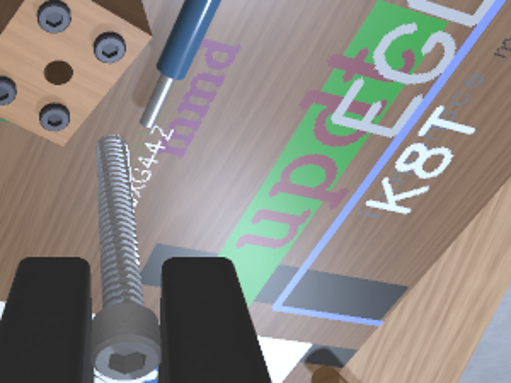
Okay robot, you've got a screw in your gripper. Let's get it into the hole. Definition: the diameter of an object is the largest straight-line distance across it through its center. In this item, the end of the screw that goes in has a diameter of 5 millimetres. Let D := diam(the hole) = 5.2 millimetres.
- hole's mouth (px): (58, 72)
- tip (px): (111, 146)
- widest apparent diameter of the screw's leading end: 31 px
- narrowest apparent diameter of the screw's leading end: 25 px
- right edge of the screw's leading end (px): (127, 144)
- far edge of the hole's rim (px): (60, 84)

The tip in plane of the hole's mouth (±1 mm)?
no
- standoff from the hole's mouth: 22.1 mm
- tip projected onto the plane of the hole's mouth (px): (98, 68)

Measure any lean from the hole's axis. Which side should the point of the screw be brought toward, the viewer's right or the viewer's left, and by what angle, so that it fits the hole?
The viewer's left, 3°

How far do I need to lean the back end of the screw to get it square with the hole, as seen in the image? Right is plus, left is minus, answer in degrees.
3°

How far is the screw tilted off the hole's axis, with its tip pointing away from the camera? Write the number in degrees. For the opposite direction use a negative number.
2

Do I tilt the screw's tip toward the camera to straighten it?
Yes.
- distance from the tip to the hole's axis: 7.2 mm
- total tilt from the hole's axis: 4°
